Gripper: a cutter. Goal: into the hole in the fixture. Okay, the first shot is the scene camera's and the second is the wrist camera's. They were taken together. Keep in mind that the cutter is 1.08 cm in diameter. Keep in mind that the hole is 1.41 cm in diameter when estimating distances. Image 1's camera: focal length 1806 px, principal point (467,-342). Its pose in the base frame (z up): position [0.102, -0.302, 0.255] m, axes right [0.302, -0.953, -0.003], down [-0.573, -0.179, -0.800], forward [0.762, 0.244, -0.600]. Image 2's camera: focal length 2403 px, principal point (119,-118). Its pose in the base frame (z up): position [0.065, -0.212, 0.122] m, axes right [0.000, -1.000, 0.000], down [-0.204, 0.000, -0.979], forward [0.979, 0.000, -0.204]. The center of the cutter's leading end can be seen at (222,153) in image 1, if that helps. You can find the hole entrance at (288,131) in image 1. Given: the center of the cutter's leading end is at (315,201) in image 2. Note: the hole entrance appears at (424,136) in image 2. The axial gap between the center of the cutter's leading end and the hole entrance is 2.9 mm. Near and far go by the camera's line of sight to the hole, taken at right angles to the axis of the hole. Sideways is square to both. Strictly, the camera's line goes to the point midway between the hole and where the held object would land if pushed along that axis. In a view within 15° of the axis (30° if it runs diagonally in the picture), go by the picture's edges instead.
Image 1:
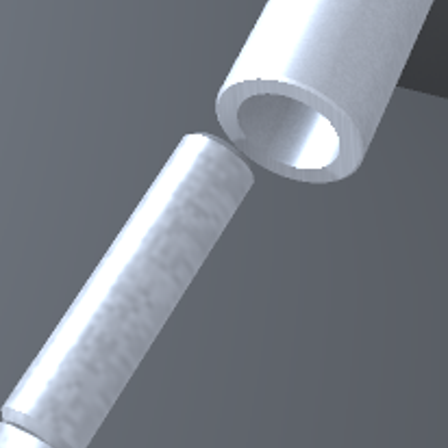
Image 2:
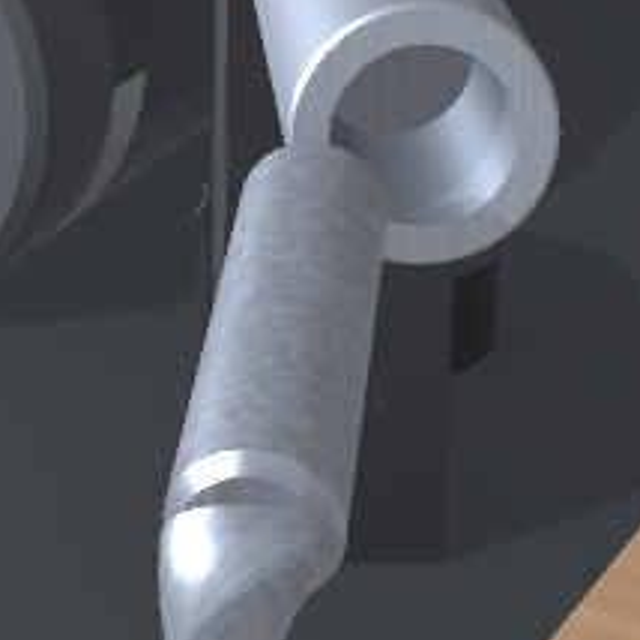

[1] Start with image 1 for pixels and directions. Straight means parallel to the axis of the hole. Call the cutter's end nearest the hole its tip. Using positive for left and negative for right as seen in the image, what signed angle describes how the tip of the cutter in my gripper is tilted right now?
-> -6°
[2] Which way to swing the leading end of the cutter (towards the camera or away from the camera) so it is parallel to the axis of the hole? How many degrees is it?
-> Away, 12°
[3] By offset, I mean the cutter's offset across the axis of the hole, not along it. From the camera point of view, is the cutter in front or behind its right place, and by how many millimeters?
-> Behind, 7 mm
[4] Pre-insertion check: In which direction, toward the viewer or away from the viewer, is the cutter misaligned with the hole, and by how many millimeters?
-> Away from the viewer, 7 mm
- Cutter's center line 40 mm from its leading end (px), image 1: (38,436)
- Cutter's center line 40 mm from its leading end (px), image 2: (253,531)
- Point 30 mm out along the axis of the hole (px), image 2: (484,285)
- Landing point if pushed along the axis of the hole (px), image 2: (312,188)
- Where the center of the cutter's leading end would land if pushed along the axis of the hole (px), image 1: (231,136)
